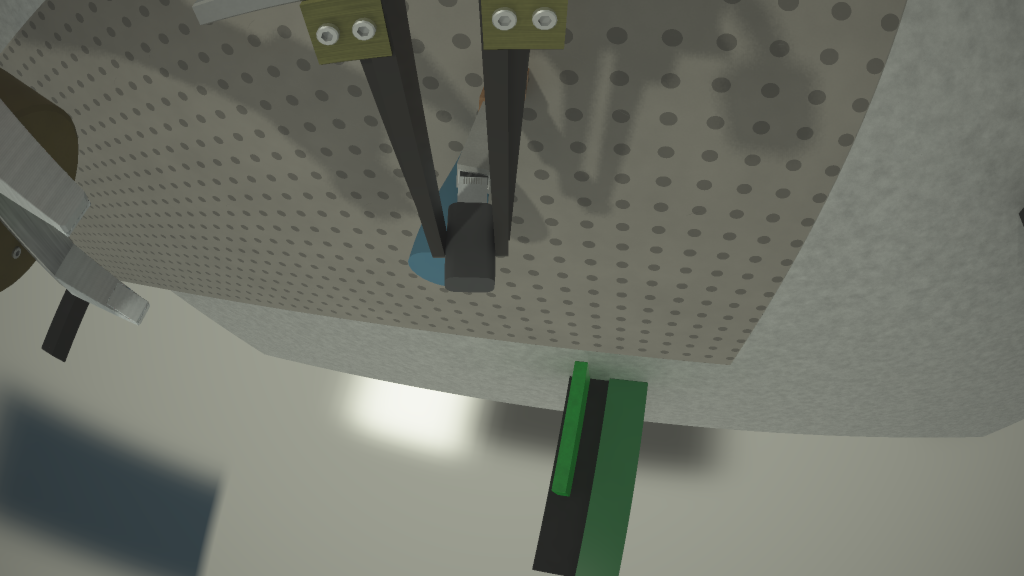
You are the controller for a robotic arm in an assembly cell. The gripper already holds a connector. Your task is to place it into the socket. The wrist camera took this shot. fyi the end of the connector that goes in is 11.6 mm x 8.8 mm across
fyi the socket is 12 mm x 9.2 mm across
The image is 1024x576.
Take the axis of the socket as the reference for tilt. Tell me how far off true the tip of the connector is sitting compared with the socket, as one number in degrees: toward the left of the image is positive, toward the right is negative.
13°

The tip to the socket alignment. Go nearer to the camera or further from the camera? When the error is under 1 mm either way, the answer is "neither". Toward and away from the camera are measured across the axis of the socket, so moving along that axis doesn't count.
neither

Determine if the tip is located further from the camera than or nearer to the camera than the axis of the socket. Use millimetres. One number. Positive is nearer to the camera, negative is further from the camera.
0.1

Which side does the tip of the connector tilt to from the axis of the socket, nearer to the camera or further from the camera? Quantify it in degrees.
nearer, 1°
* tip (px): (472, 181)
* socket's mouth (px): (473, 179)
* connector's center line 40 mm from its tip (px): (470, 266)
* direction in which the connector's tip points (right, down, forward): [-0.02, -0.89, 0.45]
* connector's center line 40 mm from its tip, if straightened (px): (445, 258)
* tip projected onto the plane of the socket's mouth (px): (473, 179)
